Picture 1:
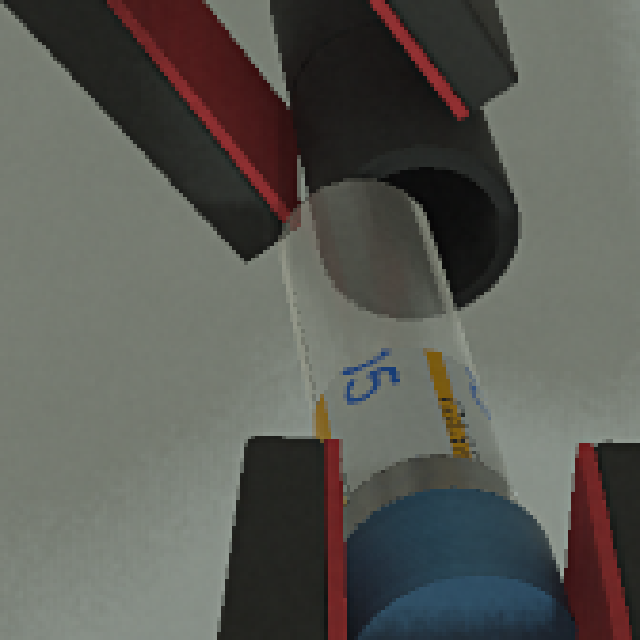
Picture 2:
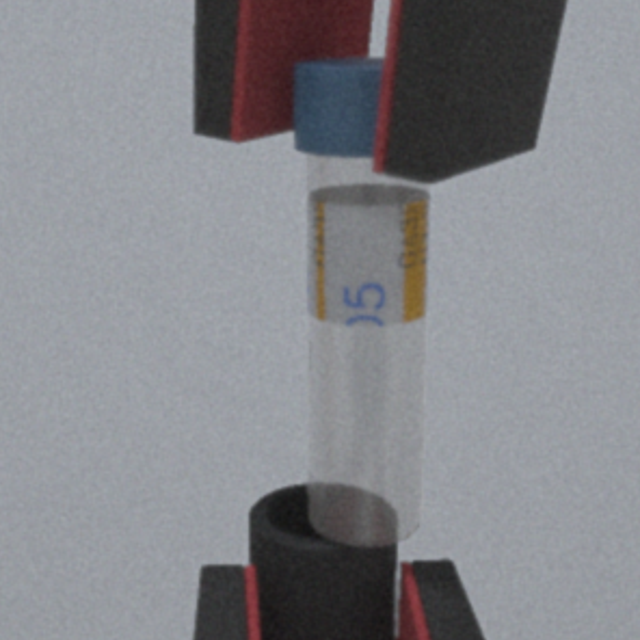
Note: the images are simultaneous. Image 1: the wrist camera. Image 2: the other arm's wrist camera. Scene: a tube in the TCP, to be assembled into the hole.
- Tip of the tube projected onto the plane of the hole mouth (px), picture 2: [365, 525]
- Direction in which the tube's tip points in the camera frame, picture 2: [0.02, 0.96, 0.26]
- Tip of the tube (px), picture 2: [365, 523]
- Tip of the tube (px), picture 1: [353, 238]
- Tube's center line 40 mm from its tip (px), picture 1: [440, 576]

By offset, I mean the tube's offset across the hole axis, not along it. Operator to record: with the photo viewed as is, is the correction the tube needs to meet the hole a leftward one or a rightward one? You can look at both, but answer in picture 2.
Leftward

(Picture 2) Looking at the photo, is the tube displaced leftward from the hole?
No
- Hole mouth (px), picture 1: [420, 237]
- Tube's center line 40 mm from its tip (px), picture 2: [368, 149]
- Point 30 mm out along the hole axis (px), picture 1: [486, 470]

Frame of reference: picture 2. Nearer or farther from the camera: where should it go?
farther

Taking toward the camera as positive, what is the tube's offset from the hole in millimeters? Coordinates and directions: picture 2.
3.0 mm
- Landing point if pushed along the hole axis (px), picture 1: [353, 236]
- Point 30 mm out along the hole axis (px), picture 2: [324, 245]
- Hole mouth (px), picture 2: [323, 512]

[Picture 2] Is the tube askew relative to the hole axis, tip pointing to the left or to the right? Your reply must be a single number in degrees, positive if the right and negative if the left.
0

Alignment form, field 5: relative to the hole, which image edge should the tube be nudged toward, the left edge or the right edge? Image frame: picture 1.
Right edge

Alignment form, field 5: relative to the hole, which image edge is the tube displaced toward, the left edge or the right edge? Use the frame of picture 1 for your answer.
Left edge
